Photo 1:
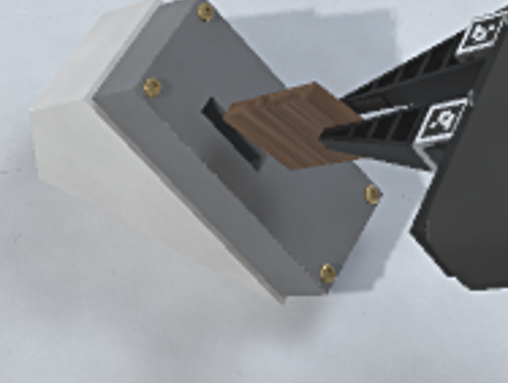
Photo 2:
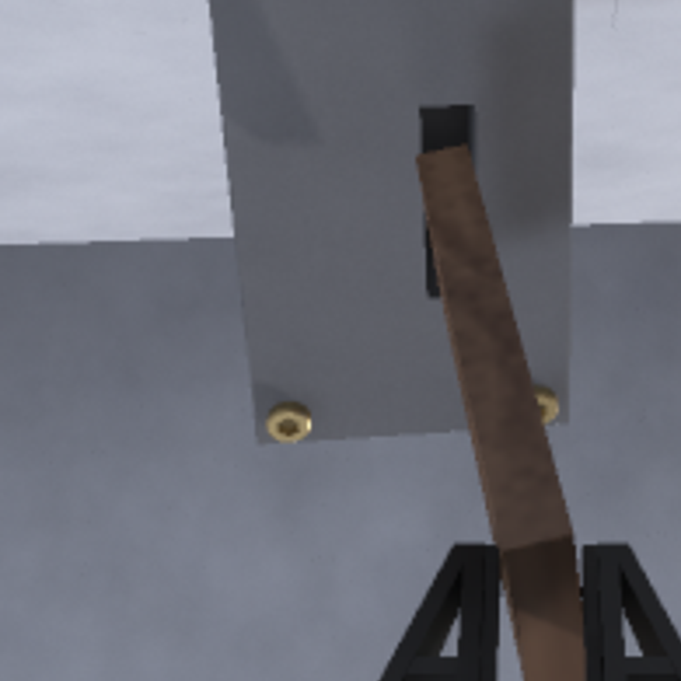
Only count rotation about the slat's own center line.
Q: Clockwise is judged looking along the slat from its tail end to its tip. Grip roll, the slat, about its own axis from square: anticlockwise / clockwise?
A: anticlockwise
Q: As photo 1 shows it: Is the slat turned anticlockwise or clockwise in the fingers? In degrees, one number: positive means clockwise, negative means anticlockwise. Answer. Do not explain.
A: -5
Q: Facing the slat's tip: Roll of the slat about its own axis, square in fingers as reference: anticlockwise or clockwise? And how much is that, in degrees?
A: clockwise, 5°
